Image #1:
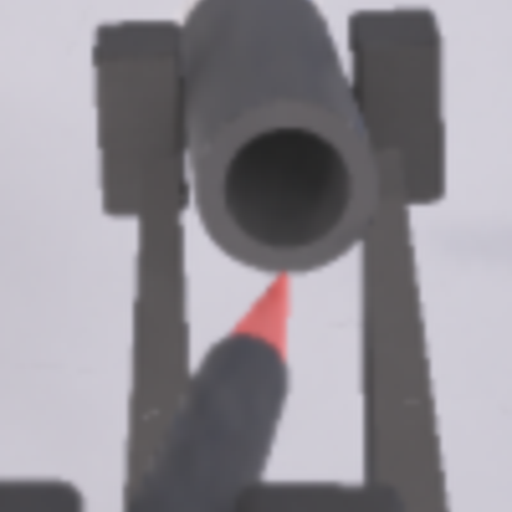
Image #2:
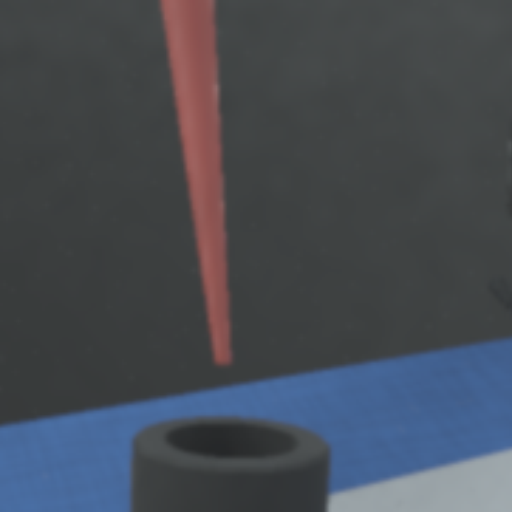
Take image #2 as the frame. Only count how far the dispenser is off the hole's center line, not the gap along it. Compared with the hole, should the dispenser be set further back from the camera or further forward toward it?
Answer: Further back
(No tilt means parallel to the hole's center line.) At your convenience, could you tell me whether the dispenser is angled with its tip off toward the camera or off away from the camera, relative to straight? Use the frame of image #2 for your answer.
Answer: Toward
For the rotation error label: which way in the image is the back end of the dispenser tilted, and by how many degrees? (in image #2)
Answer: Left, 8°
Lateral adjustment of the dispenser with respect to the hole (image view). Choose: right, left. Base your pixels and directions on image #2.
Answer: Right
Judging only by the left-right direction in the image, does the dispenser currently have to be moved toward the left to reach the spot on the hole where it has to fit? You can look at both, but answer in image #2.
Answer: No
